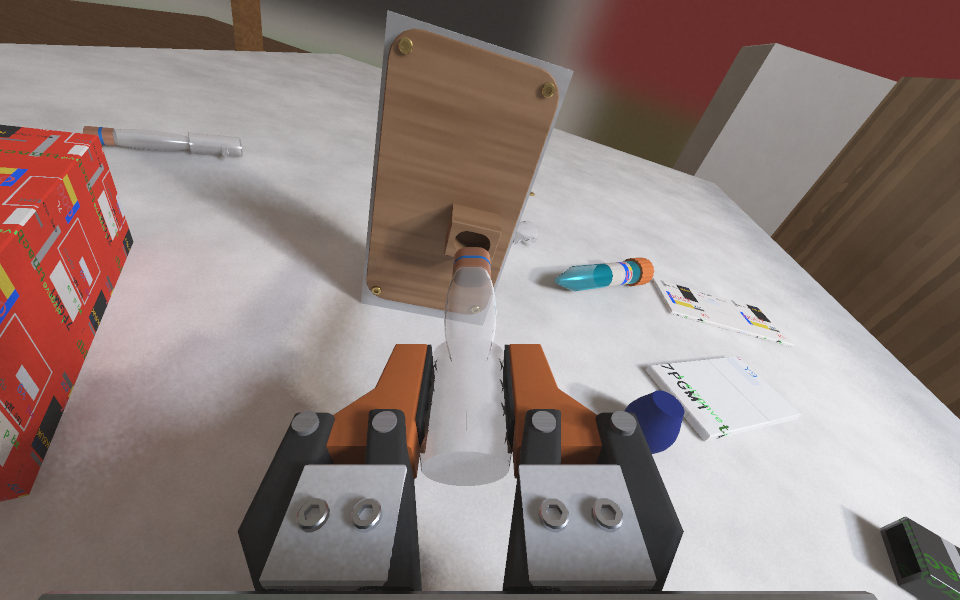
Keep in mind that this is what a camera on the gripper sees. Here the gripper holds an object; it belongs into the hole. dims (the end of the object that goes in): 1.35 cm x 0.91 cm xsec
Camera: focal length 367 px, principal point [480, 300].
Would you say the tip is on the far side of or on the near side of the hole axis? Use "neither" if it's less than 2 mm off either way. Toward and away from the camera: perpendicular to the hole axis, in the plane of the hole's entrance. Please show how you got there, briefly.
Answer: Tip at [472, 257], hole at [472, 243]
Gap along the axis ≈ 9.5 mm
Pushed straight in, it lands at [472, 245]
Its miss has a component of 1.3 px to the far side
Scale that way ≈ 2.24 px/mm
Offset = 1.3 / 2.24 = 0.6 mm
So: neither
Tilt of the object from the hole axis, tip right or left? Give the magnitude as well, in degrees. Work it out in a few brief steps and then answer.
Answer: Tip at [472, 257]
50 mm back along its center line: [469, 350]
If it were straight, that would be at [473, 352]
The difference has a component of 4.8 px left
At about 3.74 px/mm, that's 4.8 / 3.74 = 1.3 mm
Its tail end leans asin(1.3 / 50) = 1° that way, so its tip points right
So: right, 1°
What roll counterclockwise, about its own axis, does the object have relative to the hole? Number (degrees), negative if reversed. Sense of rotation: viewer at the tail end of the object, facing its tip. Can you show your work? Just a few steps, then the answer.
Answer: Across its tip, its midline runs from [455, 257] to [489, 257]
Matched to the hole, that would run from [455, 253] to [488, 261]
So it's rolled about 15° counterclockwise
So: +15
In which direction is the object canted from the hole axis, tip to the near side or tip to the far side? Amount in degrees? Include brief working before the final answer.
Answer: If it were straight, the object would be seen about 31° from end-on
It's seen about 30° from end-on
Its tail end leans 31 - 30 = 1° to the near side, so its tip points to the far side
So: far side, 1°
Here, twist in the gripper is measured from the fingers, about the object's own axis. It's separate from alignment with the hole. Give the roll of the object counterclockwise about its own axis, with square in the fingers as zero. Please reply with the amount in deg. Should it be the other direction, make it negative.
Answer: 0
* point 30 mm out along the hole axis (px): [473, 287]
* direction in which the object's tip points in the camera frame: [0.00, -0.59, 0.81]
